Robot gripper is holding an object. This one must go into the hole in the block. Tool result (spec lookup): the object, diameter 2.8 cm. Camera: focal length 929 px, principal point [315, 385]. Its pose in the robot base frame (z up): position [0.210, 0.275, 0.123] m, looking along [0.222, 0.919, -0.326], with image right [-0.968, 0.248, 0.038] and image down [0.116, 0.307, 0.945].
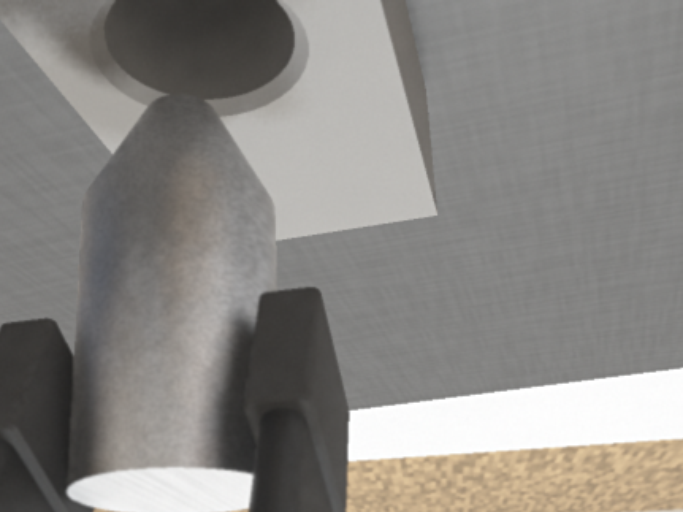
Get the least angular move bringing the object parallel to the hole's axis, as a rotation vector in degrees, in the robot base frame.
[0, 0, 0]
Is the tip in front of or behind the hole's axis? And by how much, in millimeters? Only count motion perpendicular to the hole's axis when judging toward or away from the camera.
6.8 mm behind
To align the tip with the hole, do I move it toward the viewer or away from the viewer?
Toward
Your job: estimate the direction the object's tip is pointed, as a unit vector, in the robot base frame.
[0.00, 0.00, -1.00]
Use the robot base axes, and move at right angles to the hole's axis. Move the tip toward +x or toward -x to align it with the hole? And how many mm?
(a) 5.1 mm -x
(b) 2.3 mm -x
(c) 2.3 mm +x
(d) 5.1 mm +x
a
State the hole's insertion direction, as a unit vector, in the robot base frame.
[0.00, 0.00, -1.00]
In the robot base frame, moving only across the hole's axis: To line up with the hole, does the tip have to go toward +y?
No
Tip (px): [181, 115]
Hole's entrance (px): [200, 52]
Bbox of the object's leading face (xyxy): [145, 94, 216, 136]
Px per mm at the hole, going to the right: 6.8
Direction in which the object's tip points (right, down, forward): [-0.04, -0.94, 0.33]
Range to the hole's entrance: 14.8 cm
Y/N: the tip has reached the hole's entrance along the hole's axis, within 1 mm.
No
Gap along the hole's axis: 6.5 mm
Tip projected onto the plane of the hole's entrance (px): [181, 80]
